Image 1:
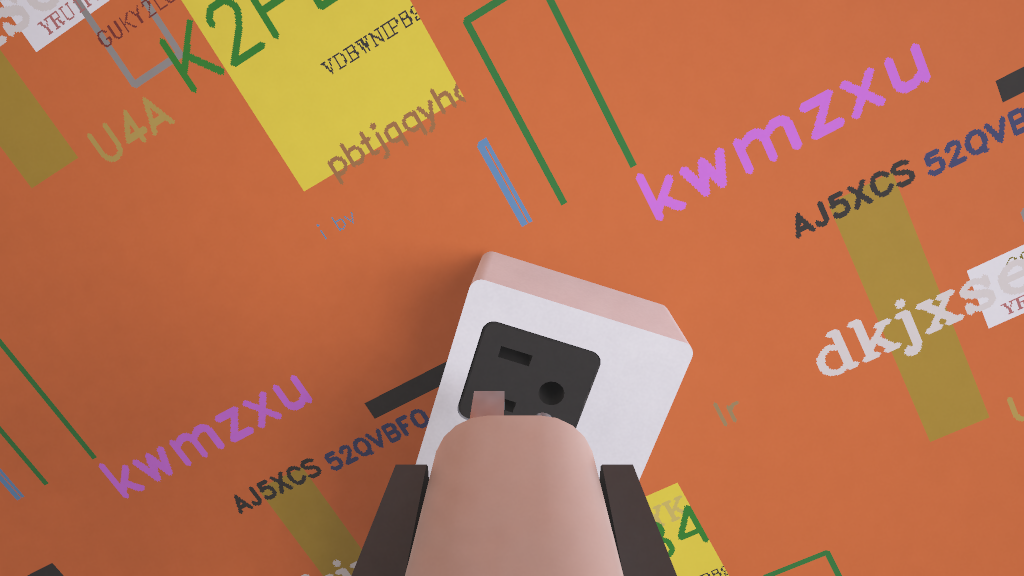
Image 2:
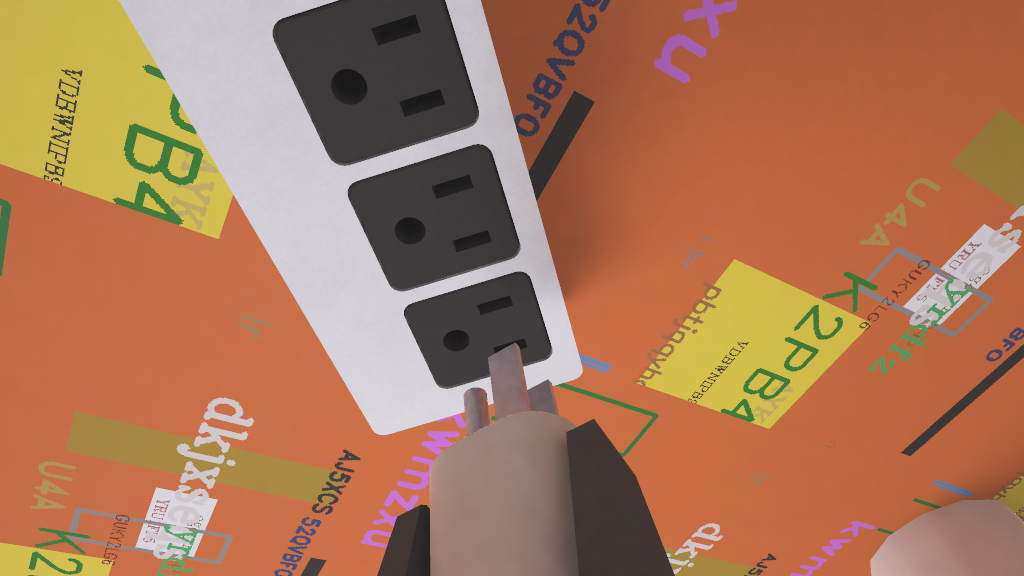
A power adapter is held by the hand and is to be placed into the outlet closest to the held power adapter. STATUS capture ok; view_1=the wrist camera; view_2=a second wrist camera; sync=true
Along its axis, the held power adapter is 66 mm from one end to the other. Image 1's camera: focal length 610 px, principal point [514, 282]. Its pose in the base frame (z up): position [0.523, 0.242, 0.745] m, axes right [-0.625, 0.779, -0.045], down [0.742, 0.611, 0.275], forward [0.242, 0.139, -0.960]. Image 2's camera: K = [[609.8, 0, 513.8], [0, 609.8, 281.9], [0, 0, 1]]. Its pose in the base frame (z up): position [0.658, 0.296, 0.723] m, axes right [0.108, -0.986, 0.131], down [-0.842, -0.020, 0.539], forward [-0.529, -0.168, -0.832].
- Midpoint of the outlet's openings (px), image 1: [527, 386]
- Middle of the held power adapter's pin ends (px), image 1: [514, 422]
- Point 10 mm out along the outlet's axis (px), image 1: [526, 406]
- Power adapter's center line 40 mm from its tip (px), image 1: [514, 546]
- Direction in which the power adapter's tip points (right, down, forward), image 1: [0.00, -0.23, 0.97]
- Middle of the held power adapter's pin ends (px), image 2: [499, 380]
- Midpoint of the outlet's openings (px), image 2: [481, 333]
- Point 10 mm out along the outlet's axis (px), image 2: [485, 362]
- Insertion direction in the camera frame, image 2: [-0.13, -0.54, 0.83]
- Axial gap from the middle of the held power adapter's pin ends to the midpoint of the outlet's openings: 17.5 mm
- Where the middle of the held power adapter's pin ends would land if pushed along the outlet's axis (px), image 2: [490, 328]
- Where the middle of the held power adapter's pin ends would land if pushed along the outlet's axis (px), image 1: [517, 385]
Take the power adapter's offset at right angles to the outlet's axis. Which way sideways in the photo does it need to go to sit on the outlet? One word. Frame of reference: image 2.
left
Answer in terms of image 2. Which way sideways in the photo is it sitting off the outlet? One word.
right
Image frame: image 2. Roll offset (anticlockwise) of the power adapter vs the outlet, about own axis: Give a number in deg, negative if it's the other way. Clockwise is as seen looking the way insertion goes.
17.4
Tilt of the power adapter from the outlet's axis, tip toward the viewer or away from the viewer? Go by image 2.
Toward
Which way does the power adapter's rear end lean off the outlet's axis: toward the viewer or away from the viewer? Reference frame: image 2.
Away
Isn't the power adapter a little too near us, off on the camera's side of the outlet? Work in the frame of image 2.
Yes
